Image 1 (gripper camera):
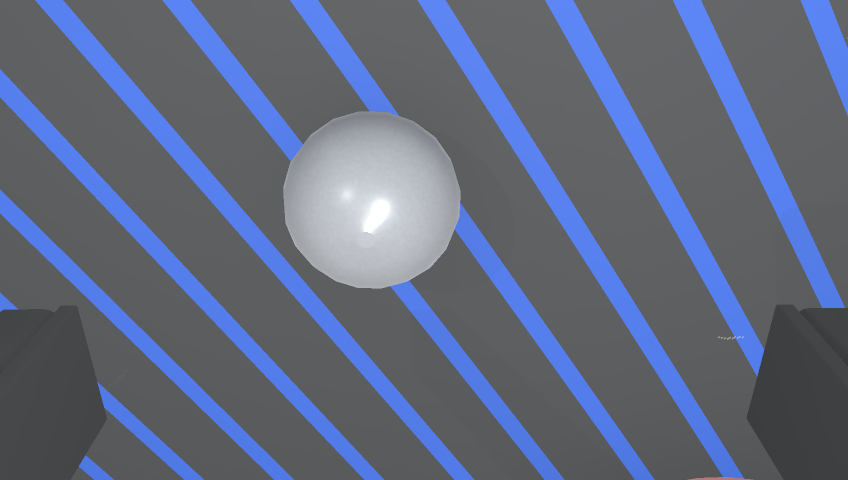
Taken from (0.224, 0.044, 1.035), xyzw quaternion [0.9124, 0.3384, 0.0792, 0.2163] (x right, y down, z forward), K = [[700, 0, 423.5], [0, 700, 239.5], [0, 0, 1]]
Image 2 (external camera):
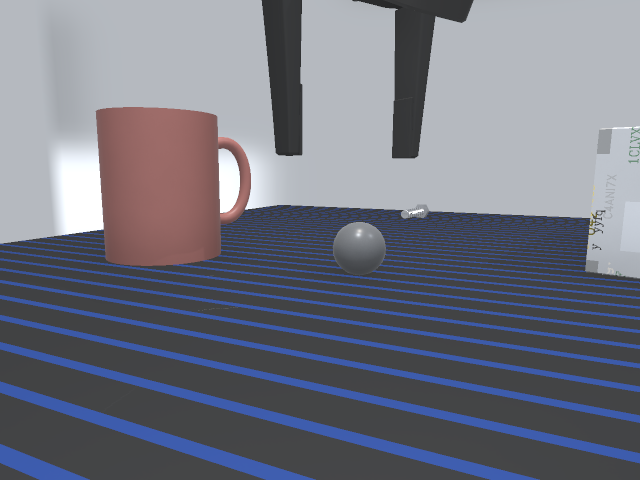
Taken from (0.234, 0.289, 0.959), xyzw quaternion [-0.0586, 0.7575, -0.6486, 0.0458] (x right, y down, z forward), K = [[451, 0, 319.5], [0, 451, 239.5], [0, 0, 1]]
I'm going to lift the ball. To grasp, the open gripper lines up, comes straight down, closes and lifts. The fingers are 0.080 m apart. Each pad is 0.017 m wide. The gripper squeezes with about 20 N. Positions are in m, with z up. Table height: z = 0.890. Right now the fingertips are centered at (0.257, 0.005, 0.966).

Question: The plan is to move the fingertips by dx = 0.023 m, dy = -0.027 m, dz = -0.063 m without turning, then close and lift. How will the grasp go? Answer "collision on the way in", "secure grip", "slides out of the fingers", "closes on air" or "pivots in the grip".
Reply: closes on air

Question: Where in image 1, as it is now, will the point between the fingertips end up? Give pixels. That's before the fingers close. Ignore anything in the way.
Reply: (425, 323)

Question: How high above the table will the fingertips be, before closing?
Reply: 0.014 m
